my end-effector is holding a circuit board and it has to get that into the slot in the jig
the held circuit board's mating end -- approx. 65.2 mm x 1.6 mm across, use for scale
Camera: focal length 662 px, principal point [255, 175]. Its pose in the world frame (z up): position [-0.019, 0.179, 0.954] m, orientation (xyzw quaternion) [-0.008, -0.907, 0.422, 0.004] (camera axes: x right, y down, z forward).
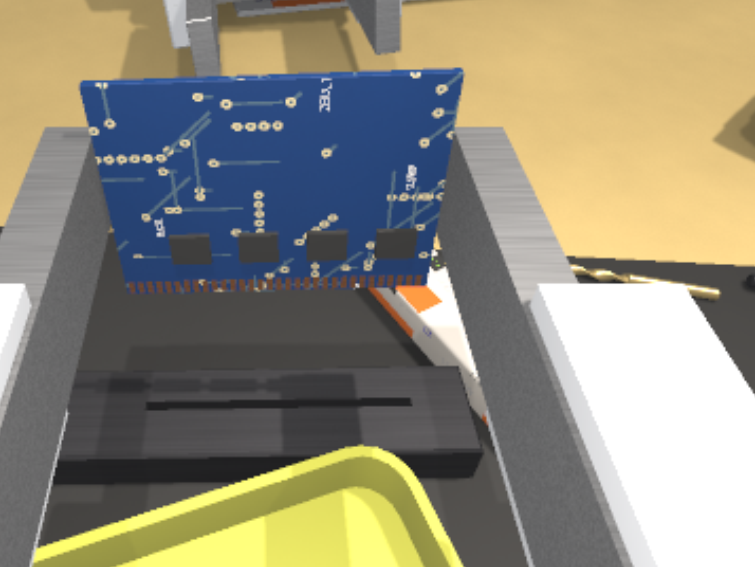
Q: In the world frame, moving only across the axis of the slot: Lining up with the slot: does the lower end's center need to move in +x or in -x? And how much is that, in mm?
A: -x, 1 mm
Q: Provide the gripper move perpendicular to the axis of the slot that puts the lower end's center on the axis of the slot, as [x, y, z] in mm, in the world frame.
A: [-1.1, 6.3, 0.0]
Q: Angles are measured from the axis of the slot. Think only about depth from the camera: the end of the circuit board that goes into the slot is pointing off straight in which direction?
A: Toward the camera
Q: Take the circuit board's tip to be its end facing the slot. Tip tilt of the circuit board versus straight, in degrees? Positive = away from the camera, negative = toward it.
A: -2°
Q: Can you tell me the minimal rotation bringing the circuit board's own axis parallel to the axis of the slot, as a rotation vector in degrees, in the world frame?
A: [-2, -2, 0]
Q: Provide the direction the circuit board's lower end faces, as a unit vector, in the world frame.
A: [-0.04, 0.03, -1.00]
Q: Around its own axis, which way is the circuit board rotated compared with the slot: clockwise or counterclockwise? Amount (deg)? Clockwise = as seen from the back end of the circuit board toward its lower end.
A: Clockwise, 1°
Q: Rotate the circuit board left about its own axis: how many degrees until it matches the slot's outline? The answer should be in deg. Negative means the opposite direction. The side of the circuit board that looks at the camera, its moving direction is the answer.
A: -1
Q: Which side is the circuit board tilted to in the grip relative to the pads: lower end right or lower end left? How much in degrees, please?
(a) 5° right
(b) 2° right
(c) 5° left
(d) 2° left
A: b
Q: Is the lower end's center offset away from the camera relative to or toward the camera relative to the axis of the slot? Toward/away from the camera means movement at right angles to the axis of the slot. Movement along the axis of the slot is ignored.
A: Away
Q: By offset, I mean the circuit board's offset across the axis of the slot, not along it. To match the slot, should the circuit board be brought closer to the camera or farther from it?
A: Closer
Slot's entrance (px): [278, 403]
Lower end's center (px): [276, 288]
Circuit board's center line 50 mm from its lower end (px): [270, 92]
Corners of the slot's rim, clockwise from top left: [148, 401], [408, 397], [410, 405], [147, 410]
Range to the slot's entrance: 17.4 cm
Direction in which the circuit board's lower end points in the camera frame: [0.04, 0.78, 0.62]
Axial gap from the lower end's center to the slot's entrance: 36 mm
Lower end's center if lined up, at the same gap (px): [282, 311]
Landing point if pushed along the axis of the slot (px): [273, 381]
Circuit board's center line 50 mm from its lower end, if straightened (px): [282, 96]
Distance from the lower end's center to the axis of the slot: 6 mm
